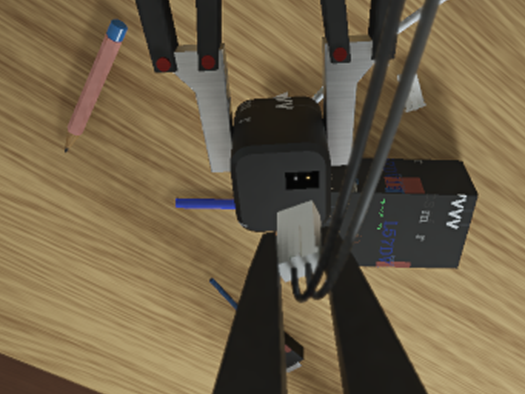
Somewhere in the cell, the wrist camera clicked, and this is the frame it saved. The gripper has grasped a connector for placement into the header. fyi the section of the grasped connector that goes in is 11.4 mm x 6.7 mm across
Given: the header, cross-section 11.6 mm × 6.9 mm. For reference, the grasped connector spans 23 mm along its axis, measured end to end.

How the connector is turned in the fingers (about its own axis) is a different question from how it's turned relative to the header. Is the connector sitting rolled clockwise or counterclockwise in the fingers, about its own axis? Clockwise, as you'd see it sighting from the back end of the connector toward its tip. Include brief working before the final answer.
Across its tip, its midline runs from (281, 219) to (316, 207)
Square in the fingers, that would run from (280, 214) to (317, 212)
So it's rolled about 19° counterclockwise
So: Counterclockwise
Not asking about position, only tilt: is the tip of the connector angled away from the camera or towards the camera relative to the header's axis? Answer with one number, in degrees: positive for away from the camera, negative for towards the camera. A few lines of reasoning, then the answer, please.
Tip at (298, 213)
20 mm back along its center line: (300, 258)
If it were straight, that would be at (302, 254)
The difference has a component of 4.5 px away from the camera
At about 2.75 px/mm, that's 4.5 / 2.75 = 1.6 mm
Its back end leans asin(1.6 / 20) = 5° that way, so its tip points towards the camera
So: -5
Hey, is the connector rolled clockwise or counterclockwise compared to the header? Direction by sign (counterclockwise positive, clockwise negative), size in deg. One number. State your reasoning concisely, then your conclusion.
Across its tip, its midline runs from (281, 219) to (316, 207)
Matched to the header, that would run from (280, 214) to (317, 212)
So it's rolled about 21° counterclockwise
So: 21
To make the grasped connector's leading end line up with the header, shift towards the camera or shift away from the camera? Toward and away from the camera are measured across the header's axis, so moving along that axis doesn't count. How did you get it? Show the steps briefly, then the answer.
Tip at (298, 213), header at (302, 180)
Gap along the axis ≈ 22.6 mm
Pushed straight in, it lands at (295, 175)
Its miss has a component of 5.8 px towards the camera
Scale that way ≈ 2.52 px/mm
Offset = 5.8 / 2.52 = 2.3 mm
So: Away
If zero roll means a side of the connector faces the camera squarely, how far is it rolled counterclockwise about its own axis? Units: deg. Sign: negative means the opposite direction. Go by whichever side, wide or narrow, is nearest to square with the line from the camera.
21
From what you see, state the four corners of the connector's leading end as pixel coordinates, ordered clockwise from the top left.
(277, 211), (311, 199), (320, 215), (286, 226)
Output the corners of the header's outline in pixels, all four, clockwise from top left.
(284, 172), (319, 170), (319, 188), (285, 190)
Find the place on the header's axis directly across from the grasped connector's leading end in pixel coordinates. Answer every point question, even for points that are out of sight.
(306, 218)
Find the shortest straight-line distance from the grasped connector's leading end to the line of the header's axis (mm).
3.1 mm
